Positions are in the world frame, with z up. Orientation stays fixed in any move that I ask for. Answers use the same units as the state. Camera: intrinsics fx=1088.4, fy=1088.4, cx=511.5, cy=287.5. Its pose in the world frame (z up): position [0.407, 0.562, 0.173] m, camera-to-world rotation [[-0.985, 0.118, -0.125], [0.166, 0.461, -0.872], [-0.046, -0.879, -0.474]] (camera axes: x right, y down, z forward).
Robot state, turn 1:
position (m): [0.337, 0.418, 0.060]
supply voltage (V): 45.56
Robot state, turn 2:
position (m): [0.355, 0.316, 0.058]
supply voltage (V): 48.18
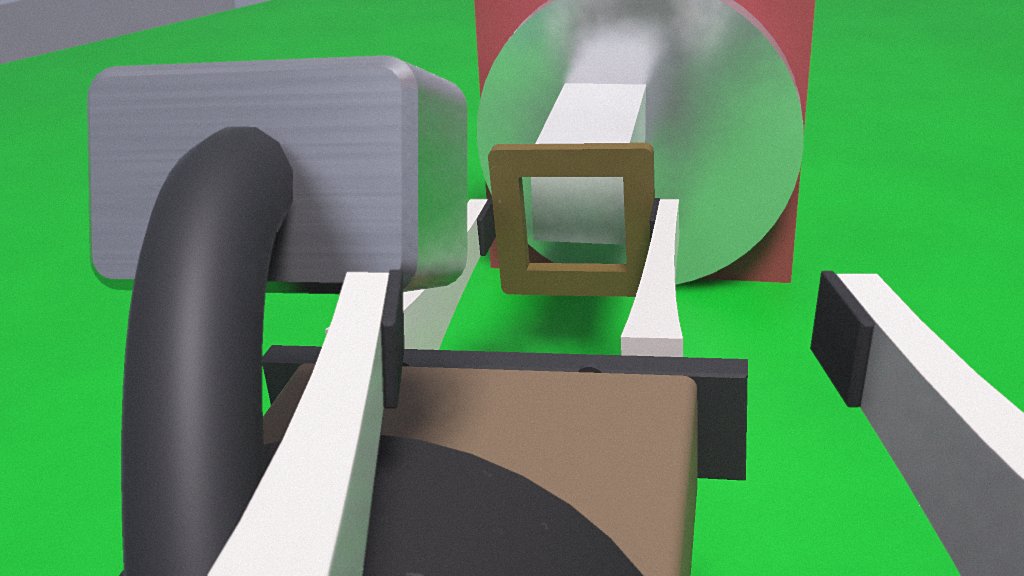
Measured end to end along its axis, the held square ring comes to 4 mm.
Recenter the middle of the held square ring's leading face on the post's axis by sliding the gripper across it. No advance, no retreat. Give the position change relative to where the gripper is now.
[0.000, 0.000, 0.002]

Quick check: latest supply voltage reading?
48.18 V
